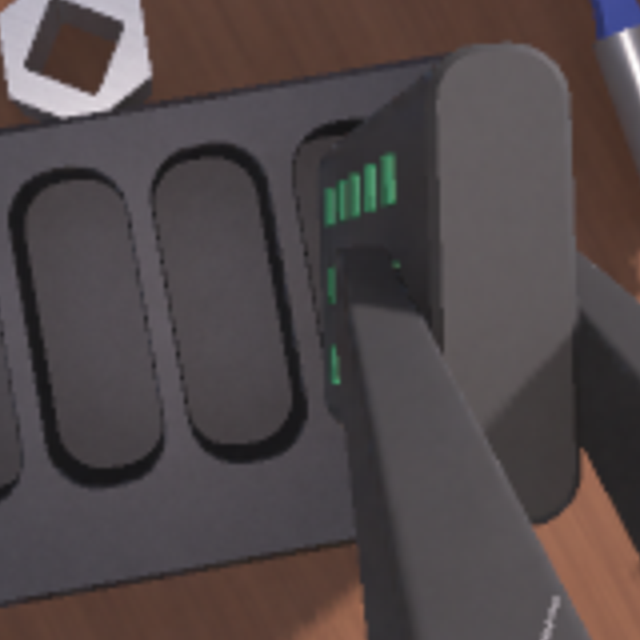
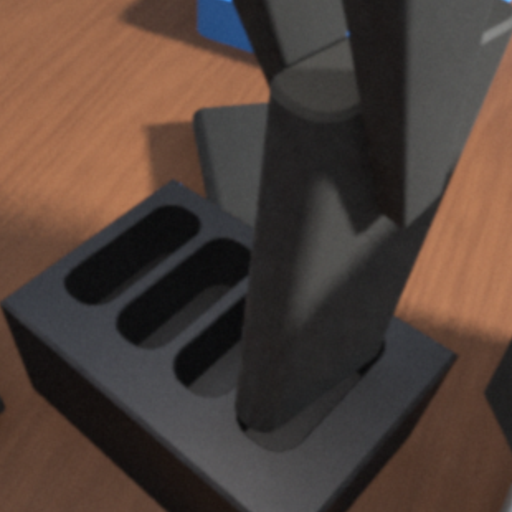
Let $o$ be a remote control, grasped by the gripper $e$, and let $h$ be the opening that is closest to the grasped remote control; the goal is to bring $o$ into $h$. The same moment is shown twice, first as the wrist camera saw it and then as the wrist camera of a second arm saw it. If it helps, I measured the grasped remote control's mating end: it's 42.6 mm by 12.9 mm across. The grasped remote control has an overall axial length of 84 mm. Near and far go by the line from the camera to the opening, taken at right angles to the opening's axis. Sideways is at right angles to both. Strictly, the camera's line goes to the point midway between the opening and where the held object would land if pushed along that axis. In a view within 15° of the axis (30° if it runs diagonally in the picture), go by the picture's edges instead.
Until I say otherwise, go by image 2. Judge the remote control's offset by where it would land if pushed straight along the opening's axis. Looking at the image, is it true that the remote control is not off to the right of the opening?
Yes

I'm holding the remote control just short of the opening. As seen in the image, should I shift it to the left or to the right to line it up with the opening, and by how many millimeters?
To the right, 1.3 mm

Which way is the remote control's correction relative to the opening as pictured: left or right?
Right

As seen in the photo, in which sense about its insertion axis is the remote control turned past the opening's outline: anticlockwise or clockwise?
clockwise

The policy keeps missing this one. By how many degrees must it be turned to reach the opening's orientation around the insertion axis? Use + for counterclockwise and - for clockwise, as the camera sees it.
8°

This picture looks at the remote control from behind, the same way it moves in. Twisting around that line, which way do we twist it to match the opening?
Counterclockwise.
